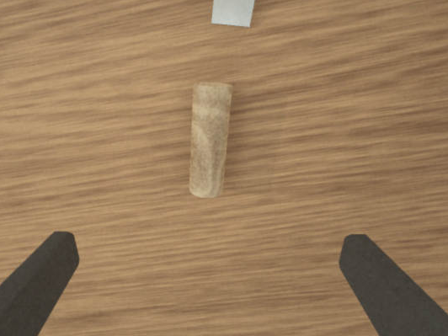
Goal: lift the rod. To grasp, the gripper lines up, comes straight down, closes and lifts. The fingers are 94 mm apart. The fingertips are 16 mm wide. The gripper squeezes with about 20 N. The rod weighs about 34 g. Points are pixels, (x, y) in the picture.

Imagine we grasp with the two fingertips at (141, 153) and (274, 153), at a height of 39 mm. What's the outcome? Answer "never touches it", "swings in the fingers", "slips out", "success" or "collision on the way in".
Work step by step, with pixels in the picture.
Way in: clear.
Between the pads: nothing. They close 10 mm short of it.
Answer: never touches it
